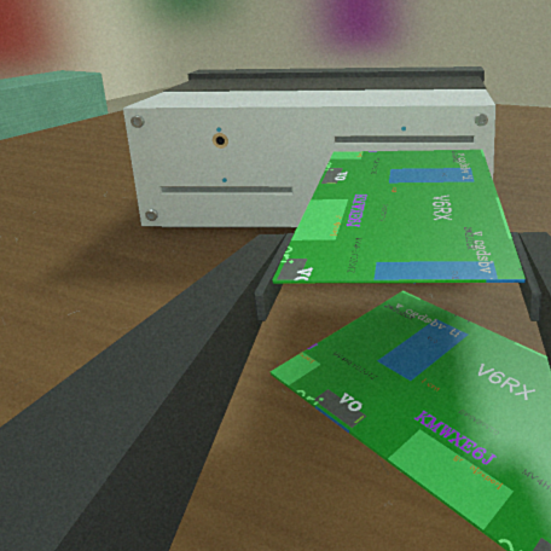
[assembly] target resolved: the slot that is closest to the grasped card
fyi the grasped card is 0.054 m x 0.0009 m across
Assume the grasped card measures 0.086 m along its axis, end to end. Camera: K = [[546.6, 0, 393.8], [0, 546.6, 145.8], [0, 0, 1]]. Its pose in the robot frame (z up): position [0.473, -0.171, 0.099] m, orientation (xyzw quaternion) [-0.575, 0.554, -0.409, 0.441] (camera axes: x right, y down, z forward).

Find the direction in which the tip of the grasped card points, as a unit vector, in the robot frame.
[1.00, 0.00, 0.04]
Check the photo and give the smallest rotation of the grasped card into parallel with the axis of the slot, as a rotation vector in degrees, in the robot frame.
[0, 2, 0]
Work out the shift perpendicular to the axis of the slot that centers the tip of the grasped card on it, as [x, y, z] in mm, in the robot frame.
[0.0, 2.0, -1.2]
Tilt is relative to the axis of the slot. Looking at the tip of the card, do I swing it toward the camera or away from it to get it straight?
Away
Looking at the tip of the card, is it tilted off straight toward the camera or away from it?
Toward
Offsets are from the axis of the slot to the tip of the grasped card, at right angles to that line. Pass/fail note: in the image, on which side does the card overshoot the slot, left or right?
Right
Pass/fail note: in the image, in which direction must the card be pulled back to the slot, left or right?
Left
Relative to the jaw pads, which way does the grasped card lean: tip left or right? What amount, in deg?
0°
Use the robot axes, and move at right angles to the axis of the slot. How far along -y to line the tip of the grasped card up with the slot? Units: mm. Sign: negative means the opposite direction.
-2.0
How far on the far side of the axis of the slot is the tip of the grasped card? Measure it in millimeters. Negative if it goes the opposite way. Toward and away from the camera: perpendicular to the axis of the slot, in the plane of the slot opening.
-1.5
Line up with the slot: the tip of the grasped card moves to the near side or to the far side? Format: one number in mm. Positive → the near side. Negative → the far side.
-1.5
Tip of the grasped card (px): (407, 151)
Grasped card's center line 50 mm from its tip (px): (402, 210)
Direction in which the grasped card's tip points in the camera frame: [0.05, -0.31, 0.95]
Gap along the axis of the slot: 20.4 mm
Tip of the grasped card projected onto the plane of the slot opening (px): (408, 136)
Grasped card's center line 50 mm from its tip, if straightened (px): (402, 203)
